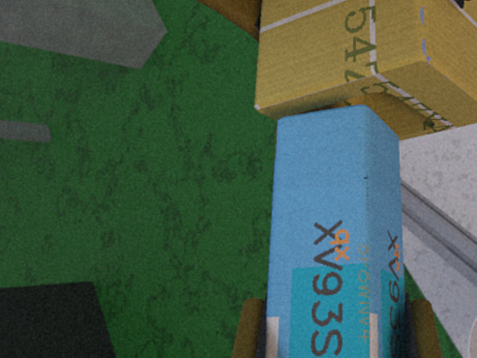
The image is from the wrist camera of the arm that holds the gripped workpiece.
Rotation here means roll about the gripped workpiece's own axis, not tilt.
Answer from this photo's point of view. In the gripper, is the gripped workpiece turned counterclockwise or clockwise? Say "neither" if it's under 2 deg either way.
Counterclockwise
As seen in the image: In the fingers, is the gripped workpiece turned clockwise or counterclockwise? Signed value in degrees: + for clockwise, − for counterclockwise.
-24
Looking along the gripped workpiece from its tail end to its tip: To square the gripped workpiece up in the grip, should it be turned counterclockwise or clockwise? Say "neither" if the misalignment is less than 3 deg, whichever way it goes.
Clockwise
